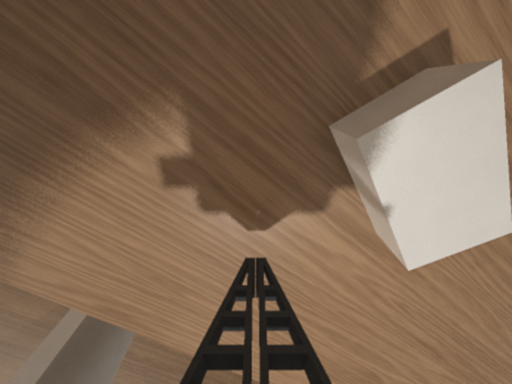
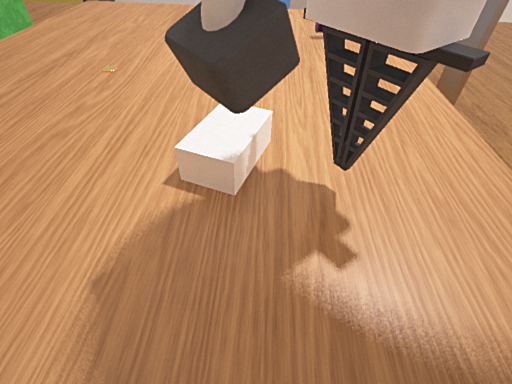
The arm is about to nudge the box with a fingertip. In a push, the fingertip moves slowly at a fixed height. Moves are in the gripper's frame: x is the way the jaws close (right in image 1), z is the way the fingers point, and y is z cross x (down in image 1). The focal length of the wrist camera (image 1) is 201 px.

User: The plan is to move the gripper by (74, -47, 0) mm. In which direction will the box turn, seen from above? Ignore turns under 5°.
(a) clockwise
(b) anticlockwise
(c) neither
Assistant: c

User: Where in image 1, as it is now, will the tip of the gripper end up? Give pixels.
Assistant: (411, 186)

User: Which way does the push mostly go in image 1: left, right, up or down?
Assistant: right

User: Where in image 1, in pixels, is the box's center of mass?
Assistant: (416, 176)

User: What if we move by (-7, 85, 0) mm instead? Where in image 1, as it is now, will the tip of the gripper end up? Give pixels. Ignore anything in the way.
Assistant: (246, 343)

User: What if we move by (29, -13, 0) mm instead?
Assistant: (308, 243)

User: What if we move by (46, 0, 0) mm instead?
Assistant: (335, 260)
